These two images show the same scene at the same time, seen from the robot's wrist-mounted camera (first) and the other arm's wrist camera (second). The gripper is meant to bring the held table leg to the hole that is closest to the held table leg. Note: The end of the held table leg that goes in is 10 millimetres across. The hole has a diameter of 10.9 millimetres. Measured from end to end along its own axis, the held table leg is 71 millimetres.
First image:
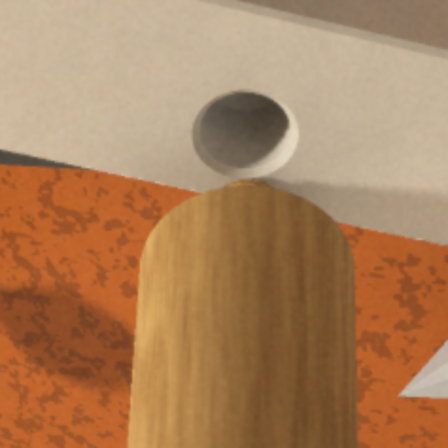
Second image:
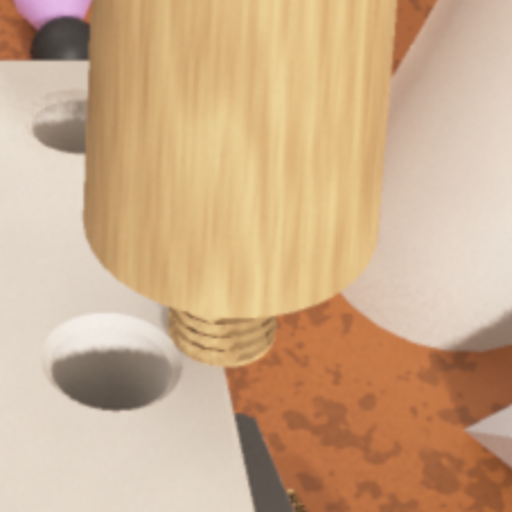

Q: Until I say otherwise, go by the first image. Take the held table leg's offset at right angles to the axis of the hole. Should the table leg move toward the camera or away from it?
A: toward
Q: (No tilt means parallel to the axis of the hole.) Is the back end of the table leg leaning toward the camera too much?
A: Yes
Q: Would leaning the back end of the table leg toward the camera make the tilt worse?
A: Yes
